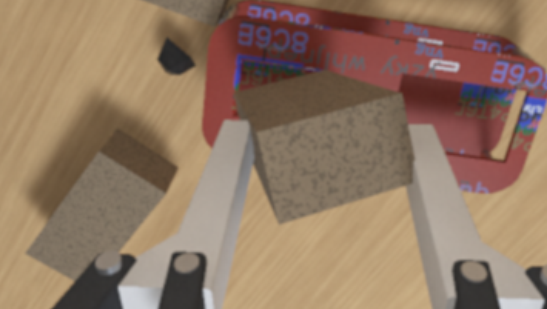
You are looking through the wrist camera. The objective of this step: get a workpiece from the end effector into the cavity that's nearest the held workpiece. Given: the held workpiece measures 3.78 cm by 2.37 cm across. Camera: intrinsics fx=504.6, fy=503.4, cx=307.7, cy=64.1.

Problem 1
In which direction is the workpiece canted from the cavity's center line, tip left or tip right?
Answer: Left

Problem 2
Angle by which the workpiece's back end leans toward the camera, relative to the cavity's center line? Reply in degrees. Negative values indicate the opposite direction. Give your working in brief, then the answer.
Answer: Tip at (286, 109)
50 mm back along its center line: (316, 135)
If it were straight, that would be at (277, 181)
The difference has a component of 44.6 px toward the camera
At about 2.87 px/mm, that's 44.6 / 2.87 = 15.5 mm
Its back end leans asin(15.5 / 50) = 18° that way, so its tip points away from the camera
=> 18

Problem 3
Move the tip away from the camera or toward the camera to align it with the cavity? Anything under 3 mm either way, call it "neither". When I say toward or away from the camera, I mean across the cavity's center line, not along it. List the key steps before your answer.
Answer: Tip at (286, 109), cavity at (283, 94)
Gap along the axis ≈ 17.2 mm
Pushed straight in, it lands at (289, 92)
Its miss has a component of 3.1 px toward the camera
Scale that way ≈ 2.12 px/mm
Offset = 3.1 / 2.12 = 1.5 mm
=> neither

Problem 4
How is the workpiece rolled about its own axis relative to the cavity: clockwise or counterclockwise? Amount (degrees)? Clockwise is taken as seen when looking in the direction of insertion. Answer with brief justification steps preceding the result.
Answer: Across its tip, its midline runs from (240, 122) to (331, 98)
Matched to the cavity, that would run from (239, 105) to (332, 113)
So it's rolled about 20° counterclockwise
=> 20° counterclockwise

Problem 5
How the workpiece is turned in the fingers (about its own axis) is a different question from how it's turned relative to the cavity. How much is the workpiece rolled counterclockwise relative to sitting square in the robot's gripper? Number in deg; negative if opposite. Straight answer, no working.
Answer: 14

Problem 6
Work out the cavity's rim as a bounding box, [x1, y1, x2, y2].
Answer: [235, 60, 333, 127]

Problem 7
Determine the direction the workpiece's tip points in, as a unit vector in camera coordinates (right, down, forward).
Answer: [-0.22, -0.07, 0.97]
